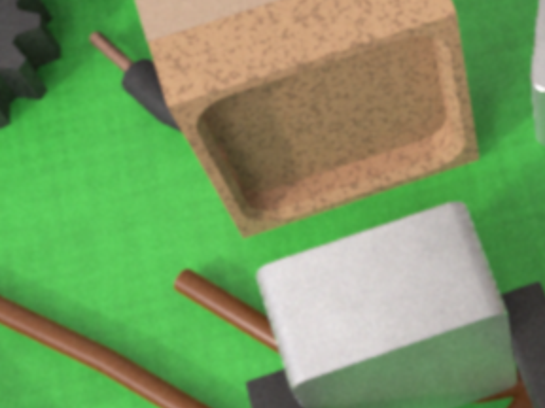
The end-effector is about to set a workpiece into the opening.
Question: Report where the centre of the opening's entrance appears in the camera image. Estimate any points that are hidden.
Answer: [340, 136]
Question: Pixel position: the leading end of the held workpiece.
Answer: [375, 278]
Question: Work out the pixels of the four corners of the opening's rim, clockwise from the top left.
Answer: [196, 111], [437, 33], [459, 156], [257, 224]
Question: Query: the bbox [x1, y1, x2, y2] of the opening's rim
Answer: [196, 33, 459, 224]
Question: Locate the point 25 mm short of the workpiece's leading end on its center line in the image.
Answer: [410, 377]
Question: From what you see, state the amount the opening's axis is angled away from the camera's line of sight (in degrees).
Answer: 58°
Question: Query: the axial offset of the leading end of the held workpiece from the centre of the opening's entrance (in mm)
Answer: 37.4 mm
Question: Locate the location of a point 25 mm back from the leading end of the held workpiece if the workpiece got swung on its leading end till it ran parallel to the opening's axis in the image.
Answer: [410, 378]
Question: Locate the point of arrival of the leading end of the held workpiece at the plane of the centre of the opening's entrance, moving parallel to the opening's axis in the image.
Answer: [327, 139]
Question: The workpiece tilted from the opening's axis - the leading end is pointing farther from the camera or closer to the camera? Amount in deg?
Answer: 0°
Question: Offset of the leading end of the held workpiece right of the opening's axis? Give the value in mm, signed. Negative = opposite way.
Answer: -3.0
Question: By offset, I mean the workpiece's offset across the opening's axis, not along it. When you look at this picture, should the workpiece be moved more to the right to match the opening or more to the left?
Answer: right
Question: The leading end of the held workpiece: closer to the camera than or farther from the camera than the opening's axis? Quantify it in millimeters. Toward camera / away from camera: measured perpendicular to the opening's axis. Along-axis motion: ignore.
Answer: Closer, 0.4 mm
